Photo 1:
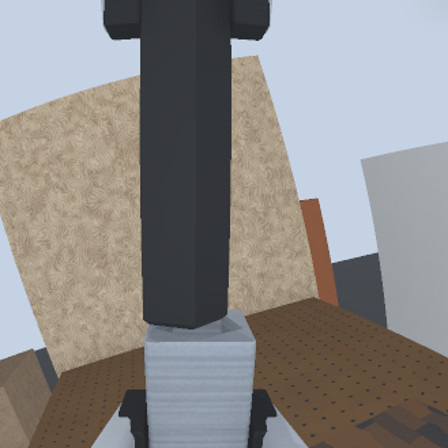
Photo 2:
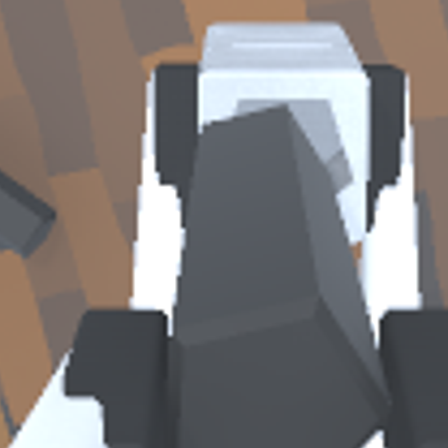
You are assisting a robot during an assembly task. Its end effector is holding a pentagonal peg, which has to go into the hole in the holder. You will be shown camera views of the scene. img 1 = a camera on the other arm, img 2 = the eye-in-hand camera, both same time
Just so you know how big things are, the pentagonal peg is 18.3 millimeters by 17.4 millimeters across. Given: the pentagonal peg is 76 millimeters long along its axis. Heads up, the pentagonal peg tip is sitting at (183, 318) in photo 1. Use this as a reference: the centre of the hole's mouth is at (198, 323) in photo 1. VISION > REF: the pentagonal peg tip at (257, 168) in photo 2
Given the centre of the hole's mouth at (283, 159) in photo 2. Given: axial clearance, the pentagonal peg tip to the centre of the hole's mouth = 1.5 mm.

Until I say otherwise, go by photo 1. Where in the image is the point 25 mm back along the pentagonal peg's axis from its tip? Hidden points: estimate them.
(183, 202)

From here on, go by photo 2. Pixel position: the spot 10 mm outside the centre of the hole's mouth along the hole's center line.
(285, 179)

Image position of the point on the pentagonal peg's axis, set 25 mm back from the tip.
(260, 222)

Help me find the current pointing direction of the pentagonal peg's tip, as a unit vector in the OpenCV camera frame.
[0.01, -0.30, 0.95]

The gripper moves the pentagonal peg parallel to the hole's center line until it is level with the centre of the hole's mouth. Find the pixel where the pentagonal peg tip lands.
(257, 166)

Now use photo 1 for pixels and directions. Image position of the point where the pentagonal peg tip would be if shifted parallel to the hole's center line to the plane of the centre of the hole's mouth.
(183, 324)

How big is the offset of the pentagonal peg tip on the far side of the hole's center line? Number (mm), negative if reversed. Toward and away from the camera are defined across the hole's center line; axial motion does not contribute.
-1

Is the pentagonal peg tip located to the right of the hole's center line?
No

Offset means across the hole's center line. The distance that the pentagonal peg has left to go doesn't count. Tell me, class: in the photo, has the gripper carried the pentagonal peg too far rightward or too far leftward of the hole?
It has carried it too far leftward.

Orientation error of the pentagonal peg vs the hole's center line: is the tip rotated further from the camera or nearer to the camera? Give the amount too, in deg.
1° nearer

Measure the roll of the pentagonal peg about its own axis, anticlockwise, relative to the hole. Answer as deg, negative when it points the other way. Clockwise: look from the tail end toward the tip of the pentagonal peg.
14
